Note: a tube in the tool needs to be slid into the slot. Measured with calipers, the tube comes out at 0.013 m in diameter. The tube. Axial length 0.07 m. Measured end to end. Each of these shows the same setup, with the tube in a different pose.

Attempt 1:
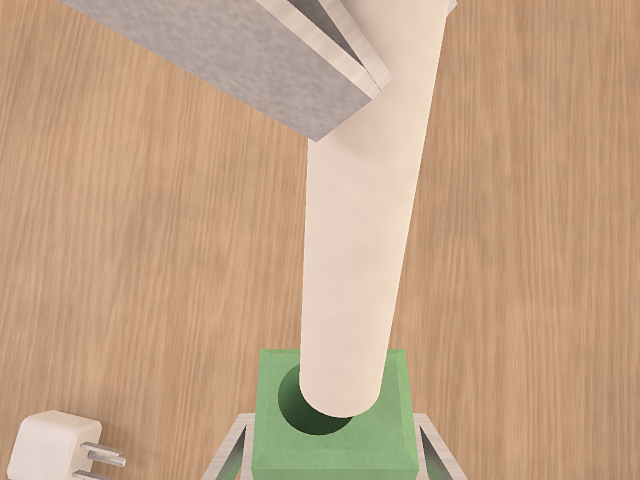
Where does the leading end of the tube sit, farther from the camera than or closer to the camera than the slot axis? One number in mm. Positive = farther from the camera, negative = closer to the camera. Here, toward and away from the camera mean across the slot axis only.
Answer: -2
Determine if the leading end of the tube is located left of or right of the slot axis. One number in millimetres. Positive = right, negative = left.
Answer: +4
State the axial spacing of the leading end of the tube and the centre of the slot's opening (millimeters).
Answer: 9 mm

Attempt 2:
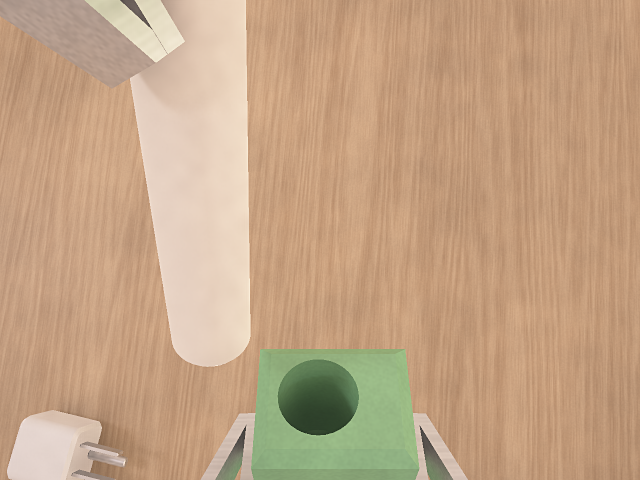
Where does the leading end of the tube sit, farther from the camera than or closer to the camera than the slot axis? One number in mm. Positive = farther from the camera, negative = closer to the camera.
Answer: +8
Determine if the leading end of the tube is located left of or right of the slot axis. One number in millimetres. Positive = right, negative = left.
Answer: -17
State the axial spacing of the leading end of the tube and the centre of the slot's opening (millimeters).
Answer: 10 mm

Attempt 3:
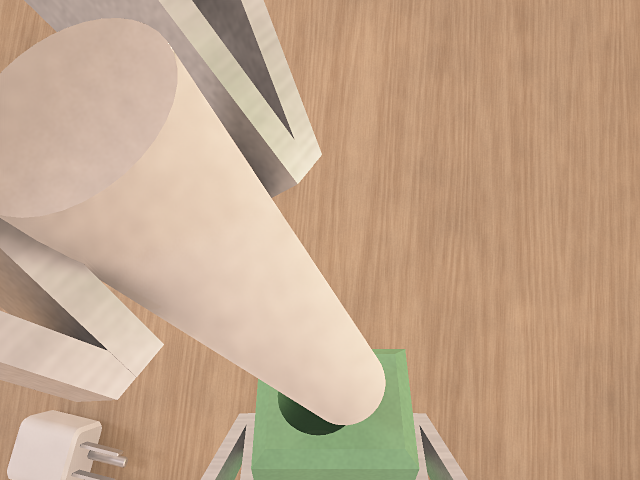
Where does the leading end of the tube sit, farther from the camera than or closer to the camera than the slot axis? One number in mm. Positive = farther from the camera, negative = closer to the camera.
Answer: -2
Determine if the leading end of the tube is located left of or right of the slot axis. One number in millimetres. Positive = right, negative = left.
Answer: +5
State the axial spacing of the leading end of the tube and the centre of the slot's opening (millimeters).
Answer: 9 mm

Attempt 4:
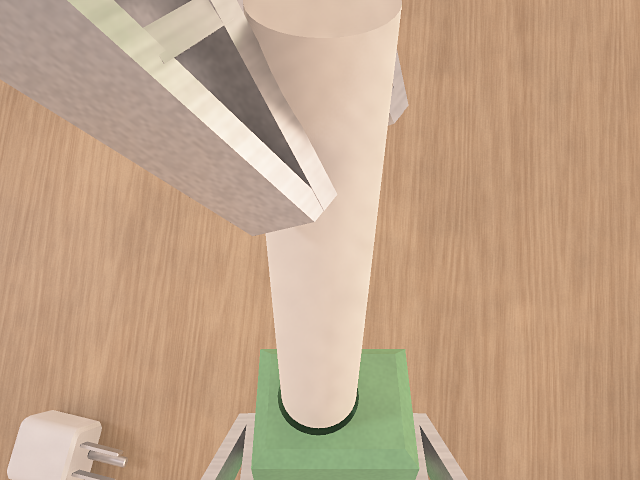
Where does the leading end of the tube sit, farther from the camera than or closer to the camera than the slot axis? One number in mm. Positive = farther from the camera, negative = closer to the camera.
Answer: 0
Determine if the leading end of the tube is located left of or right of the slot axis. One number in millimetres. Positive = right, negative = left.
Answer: 0
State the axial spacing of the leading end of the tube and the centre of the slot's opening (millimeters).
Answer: 1 mm

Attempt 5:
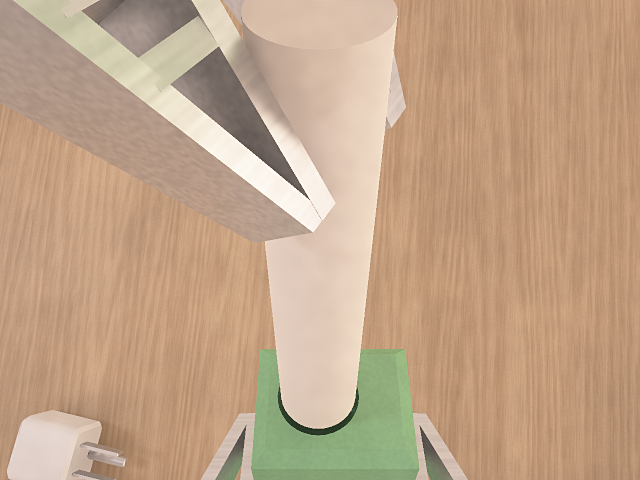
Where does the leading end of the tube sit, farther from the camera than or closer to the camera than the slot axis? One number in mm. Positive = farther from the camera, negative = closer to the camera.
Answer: 0
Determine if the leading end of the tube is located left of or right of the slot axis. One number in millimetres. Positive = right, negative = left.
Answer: 0
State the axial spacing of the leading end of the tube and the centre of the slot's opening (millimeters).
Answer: 0 mm

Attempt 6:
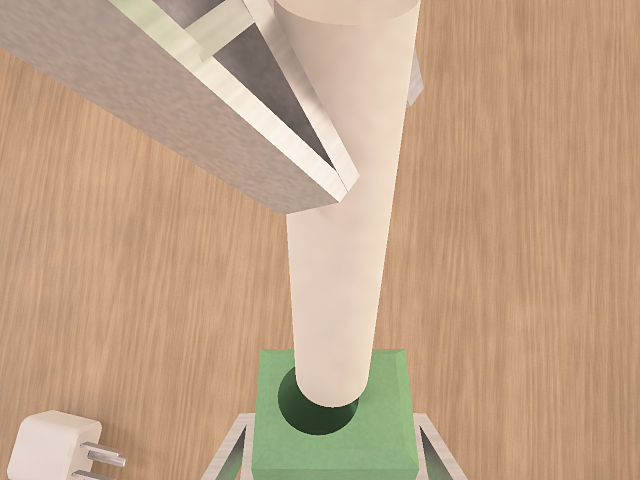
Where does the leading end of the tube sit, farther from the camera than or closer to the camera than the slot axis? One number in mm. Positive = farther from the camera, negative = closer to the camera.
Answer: +4
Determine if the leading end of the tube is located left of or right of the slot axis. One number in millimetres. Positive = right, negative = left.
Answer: +2
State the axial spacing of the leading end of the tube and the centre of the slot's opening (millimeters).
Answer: 0 mm

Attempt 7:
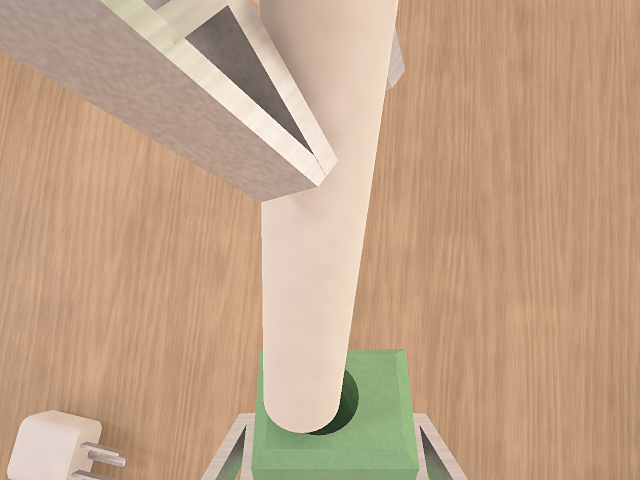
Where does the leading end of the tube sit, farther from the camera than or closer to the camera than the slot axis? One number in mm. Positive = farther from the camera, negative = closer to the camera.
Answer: -2
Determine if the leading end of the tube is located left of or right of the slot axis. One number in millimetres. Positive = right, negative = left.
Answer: -3
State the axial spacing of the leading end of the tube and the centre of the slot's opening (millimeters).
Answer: 2 mm

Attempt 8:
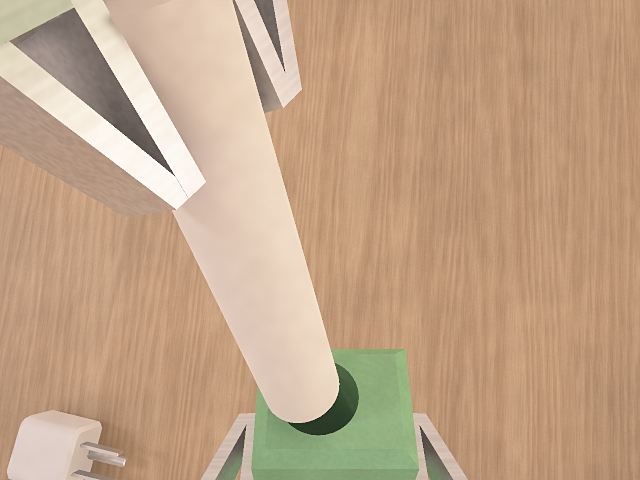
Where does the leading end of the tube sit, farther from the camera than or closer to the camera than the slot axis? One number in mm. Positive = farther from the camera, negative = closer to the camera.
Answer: 0
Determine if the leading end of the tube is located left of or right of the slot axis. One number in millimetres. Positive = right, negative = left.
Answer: -3
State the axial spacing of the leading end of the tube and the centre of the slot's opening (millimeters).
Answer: 3 mm
